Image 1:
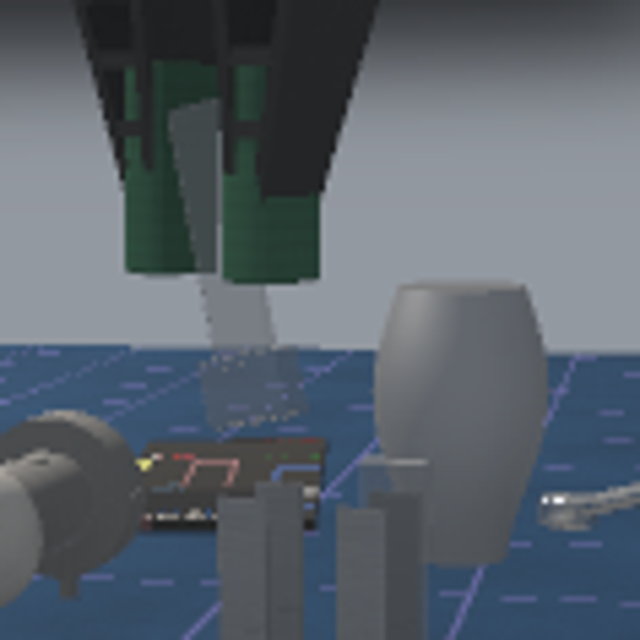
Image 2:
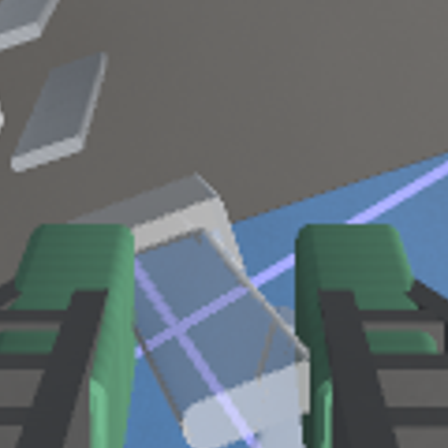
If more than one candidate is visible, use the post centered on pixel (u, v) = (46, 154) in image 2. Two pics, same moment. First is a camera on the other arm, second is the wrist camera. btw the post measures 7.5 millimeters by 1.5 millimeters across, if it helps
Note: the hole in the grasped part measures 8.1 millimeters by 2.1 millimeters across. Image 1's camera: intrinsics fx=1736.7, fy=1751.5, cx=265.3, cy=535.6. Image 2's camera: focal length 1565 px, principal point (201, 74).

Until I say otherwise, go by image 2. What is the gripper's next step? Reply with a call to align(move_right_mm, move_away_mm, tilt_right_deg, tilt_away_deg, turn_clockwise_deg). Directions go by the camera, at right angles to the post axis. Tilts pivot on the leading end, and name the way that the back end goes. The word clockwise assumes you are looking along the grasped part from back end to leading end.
align(-11.0, -3.4, -10, 6, -1)
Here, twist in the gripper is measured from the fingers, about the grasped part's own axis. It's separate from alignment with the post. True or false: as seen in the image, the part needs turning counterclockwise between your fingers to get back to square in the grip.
False
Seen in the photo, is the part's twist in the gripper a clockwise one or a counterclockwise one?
It's a counterclockwise twist.
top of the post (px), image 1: (279, 483)
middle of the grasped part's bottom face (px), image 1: (259, 420)
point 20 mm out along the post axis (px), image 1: (277, 345)
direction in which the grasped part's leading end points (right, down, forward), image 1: [0.19, 0.97, 0.13]
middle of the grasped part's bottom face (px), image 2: (144, 233)
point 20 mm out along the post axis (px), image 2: (24, 214)
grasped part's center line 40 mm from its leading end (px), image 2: (232, 370)
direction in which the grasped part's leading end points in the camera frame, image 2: [-0.19, -0.14, 0.97]
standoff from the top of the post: 0.75 cm
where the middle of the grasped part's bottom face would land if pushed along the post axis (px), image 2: (146, 210)
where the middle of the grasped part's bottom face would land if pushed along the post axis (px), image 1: (259, 469)
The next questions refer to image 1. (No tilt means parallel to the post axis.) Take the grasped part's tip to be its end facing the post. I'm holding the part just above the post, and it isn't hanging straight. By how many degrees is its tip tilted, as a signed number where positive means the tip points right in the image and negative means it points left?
10°
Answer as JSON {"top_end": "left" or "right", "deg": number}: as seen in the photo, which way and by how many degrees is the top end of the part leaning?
{"top_end": "left", "deg": 10}
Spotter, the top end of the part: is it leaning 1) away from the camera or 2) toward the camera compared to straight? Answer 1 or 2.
1
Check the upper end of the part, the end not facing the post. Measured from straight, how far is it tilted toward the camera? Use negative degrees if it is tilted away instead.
-5°
